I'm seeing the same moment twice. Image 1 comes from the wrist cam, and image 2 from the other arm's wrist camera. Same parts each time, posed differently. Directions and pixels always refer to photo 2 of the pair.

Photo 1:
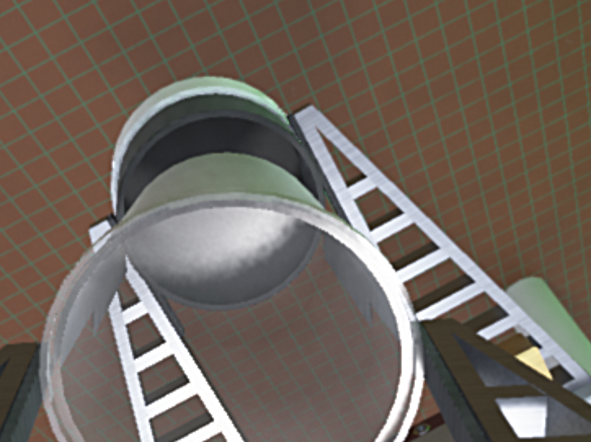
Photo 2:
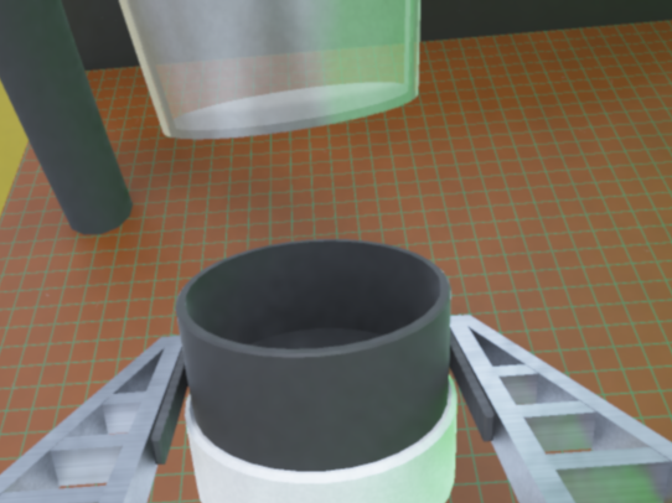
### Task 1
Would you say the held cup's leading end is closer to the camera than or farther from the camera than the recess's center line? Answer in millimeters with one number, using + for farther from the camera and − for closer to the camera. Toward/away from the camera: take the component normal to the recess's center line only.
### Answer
2
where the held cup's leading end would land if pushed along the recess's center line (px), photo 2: (303, 282)
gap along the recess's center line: 29 mm

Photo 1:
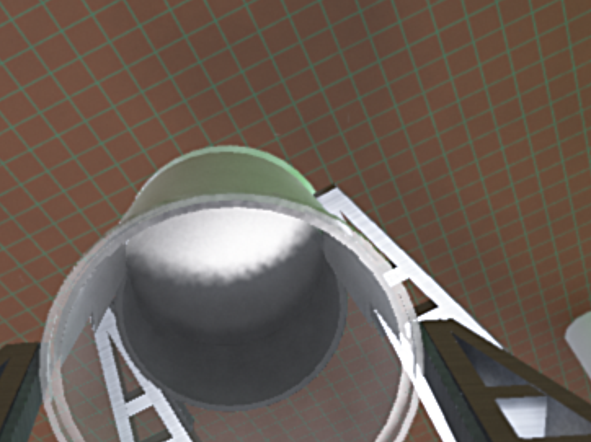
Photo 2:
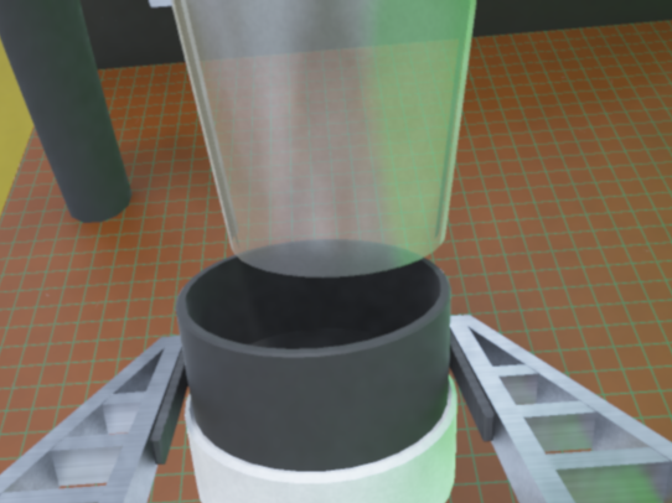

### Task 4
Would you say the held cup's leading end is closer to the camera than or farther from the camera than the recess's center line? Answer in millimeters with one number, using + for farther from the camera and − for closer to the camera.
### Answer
13
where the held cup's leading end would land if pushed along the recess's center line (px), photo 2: (338, 256)
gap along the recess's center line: 5 mm
